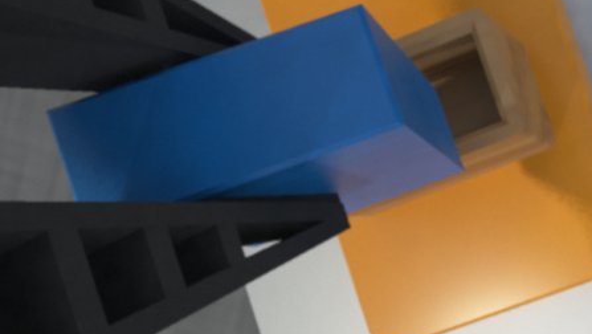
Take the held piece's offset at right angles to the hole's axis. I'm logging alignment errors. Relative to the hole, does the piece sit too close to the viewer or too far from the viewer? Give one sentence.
It sits too far from the viewer.
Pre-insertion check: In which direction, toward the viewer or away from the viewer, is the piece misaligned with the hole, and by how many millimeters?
Away from the viewer, 1 mm
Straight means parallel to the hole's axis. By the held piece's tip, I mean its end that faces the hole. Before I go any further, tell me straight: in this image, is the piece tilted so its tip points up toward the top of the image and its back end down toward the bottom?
No
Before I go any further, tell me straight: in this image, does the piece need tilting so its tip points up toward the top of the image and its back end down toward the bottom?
Yes
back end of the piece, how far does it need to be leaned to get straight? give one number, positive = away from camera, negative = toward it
+10°
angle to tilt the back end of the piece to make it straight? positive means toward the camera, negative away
-10°
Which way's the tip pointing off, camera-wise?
Away from the camera.
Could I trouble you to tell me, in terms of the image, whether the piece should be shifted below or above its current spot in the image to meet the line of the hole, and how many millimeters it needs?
Above, 10 mm
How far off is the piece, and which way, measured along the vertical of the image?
10 mm toward the bottom
